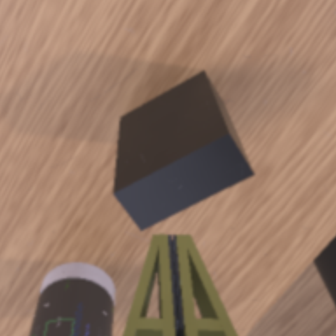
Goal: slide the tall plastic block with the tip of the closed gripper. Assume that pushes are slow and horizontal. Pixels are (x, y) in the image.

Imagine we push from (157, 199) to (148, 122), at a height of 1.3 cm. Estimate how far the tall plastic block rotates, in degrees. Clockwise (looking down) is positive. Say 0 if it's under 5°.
33
